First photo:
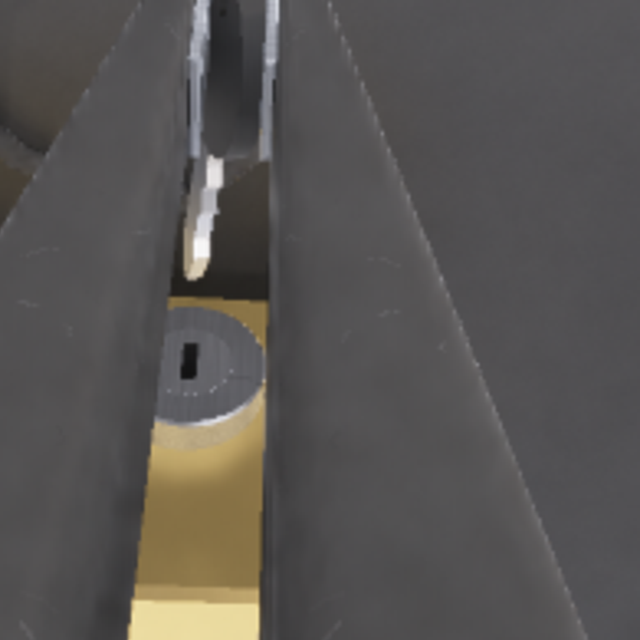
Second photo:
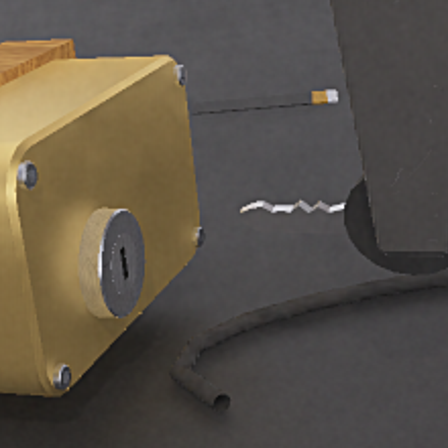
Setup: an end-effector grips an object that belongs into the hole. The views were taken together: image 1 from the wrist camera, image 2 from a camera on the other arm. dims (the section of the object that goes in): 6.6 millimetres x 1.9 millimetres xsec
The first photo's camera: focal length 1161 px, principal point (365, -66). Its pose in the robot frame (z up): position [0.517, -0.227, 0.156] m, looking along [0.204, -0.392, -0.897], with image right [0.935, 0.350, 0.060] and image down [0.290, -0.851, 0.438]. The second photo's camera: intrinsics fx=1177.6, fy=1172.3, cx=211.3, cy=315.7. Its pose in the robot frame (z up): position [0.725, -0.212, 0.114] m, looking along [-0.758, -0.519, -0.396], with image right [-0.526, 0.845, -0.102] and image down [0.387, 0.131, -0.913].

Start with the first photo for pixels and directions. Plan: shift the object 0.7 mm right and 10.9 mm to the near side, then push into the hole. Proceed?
No. That move goes the wrong way. Swing the object's back end 3° left, pivoting on its tip. Turn it 16° clockwise, as seen from its back end. Move the object 0.7 mm right and 10.9 mm to the far side. Then slide it straight in.
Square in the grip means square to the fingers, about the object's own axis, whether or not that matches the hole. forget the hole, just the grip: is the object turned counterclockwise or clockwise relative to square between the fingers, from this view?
counterclockwise
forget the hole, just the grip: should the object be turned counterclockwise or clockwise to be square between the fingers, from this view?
clockwise
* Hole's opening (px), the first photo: (189, 361)
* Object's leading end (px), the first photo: (192, 272)
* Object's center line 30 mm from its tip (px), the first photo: (223, 75)
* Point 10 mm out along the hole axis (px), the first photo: (194, 309)
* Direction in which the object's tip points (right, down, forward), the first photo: [-0.18, 0.89, 0.42]
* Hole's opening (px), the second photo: (124, 263)
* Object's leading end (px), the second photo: (241, 214)
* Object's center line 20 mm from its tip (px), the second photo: (340, 217)
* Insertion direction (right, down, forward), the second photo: [-0.94, -0.04, 0.34]
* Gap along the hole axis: 26.5 mm
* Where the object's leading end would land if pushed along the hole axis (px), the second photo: (118, 212)
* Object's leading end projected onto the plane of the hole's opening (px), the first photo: (178, 421)
